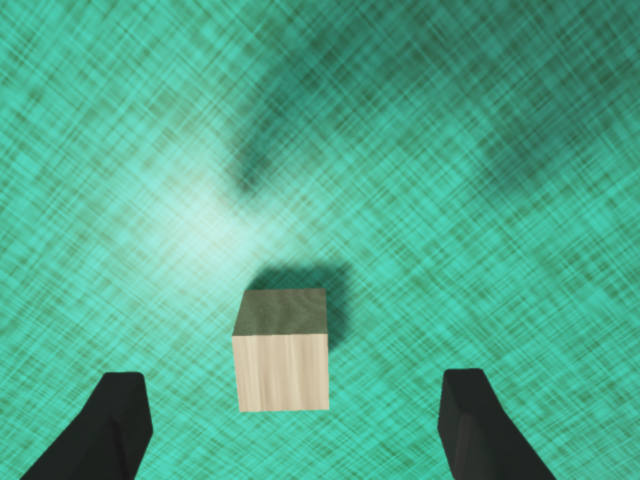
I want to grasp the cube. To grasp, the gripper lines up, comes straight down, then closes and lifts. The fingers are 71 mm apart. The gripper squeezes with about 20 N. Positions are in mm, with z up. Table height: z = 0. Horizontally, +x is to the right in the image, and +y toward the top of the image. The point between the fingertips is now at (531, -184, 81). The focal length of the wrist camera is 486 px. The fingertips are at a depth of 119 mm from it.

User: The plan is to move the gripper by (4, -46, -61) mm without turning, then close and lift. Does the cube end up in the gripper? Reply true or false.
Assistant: true

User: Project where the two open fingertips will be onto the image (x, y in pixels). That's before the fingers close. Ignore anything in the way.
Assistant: (222, 388) and (401, 386)

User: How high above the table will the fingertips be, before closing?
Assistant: 20 mm
